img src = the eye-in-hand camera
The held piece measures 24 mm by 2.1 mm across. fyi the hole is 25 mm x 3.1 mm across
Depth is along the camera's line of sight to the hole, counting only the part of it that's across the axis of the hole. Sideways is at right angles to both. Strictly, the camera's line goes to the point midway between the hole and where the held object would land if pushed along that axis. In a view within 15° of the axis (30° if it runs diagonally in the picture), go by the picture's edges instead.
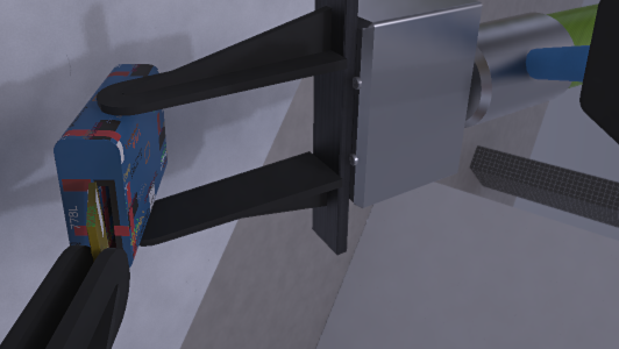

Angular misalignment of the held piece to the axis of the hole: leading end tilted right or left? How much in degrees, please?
Left, 10°
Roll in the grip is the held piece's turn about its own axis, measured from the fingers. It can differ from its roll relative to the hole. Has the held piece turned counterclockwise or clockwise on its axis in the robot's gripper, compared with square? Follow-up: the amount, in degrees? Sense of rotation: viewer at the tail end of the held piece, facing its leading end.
Counterclockwise, 9°
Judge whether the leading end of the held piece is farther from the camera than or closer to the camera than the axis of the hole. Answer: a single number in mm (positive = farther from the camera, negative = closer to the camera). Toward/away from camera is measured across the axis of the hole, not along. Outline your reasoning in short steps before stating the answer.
Leading end at [99, 220], hole at [108, 220]
Gap along the axis ≈ 5.9 mm
Pushed straight in, it lands at [105, 208]
Its miss has a component of 10.4 px closer to the camera
Scale that way ≈ 2.67 px/mm
Offset = 10.4 / 2.67 = 3.9 mm
Final answer: -3.9
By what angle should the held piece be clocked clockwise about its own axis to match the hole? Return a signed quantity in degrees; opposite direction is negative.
5
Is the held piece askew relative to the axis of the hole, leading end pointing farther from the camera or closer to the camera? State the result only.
Farther
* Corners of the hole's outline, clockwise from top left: [98, 186], [108, 186], [117, 253], [107, 253]
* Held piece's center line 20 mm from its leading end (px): [100, 250]
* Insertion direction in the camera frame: [-0.01, -0.41, 0.91]
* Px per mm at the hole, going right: 3.3
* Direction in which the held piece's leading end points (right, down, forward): [-0.31, -0.18, 0.93]
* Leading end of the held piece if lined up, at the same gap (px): [102, 232]
